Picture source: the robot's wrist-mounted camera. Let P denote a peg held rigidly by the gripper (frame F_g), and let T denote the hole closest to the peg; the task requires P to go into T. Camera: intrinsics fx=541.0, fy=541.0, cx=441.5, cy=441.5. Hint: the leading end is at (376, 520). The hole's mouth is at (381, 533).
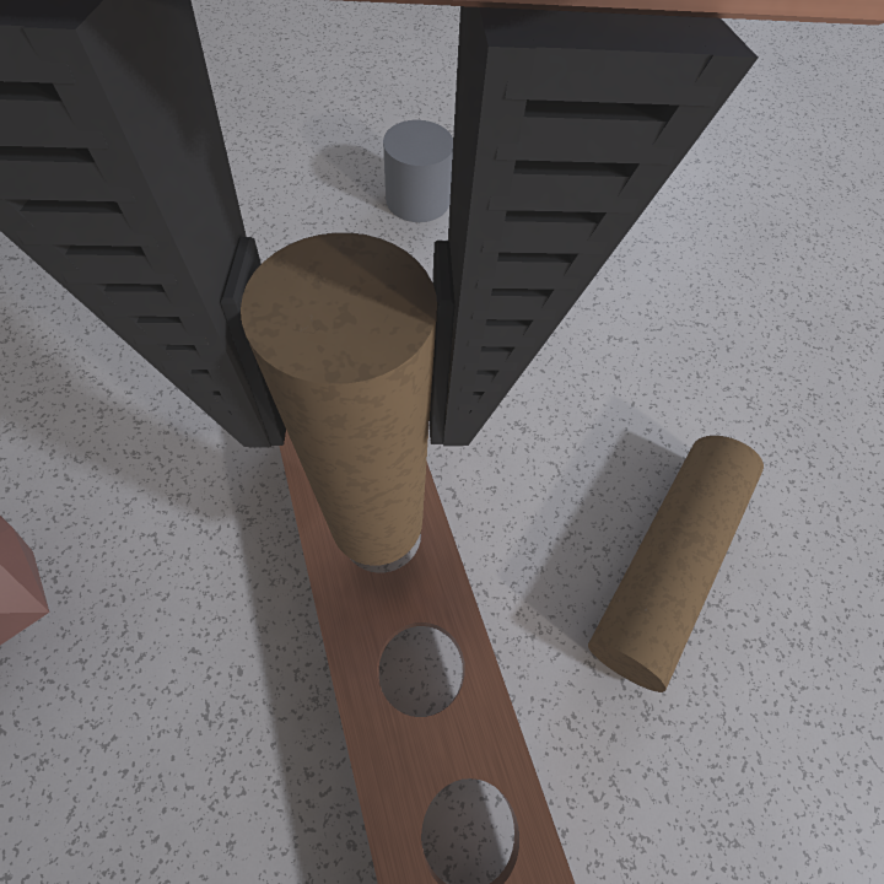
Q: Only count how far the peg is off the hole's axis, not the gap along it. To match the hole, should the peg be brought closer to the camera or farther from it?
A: Farther

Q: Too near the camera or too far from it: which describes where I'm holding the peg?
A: Too near the camera.

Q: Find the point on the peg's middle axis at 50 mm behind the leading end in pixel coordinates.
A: (362, 433)

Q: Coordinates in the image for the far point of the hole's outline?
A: (375, 496)

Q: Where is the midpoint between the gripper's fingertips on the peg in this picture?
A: (359, 415)

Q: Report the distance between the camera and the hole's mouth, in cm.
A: 17.2 cm

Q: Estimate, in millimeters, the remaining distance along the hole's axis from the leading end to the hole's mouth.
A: 25 mm

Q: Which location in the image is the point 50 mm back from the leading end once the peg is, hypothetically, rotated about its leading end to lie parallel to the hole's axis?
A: (362, 433)

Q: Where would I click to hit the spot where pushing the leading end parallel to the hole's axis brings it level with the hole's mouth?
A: (381, 546)

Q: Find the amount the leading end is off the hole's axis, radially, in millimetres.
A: 4 mm
